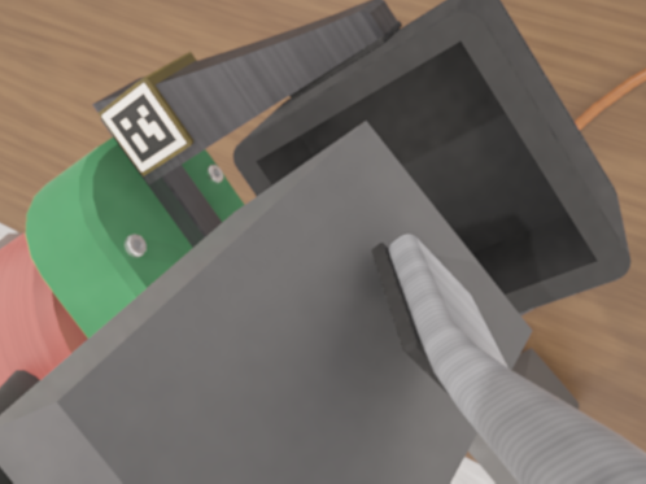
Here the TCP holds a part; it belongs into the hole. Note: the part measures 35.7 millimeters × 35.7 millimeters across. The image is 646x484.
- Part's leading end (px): (364, 263)
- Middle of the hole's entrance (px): (415, 207)
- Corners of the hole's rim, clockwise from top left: (255, 161), (460, 40), (597, 261), (378, 340)
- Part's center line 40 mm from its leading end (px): (194, 462)
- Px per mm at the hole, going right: 6.2
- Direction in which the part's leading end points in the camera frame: [0.60, -0.50, 0.63]
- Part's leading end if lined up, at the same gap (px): (398, 251)
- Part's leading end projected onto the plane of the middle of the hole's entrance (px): (384, 220)
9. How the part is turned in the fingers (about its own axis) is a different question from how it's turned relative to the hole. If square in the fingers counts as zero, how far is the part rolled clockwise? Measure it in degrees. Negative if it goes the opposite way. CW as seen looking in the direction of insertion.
2
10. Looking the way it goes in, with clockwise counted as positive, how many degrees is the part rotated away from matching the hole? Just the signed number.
-7
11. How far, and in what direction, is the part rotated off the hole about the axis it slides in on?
7 degrees counterclockwise
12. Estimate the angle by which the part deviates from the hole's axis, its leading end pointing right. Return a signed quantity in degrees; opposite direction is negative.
13
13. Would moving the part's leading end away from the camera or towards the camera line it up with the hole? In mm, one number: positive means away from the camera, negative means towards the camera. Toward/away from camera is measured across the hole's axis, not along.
-4.4
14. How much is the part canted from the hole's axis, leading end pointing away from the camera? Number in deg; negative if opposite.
-15
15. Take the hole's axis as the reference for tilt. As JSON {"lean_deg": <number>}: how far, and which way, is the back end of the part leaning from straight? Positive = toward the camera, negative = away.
{"lean_deg": -15}
